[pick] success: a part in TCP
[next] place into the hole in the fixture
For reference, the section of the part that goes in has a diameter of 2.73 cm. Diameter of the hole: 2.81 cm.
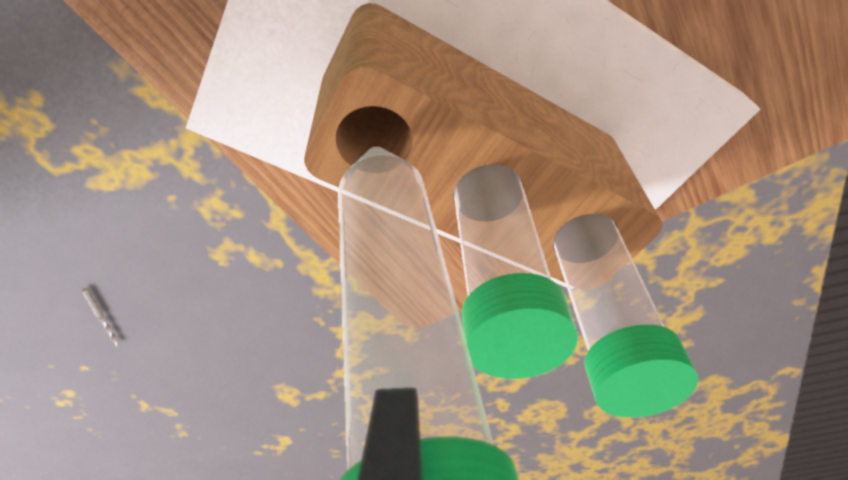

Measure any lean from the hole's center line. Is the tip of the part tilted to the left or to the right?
The tip is tilted to the left.
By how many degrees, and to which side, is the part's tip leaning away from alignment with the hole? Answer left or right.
5 degrees, left
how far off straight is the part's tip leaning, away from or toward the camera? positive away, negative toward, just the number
+4°
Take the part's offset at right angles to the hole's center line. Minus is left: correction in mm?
-1 mm
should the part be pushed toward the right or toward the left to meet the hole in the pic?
toward the left
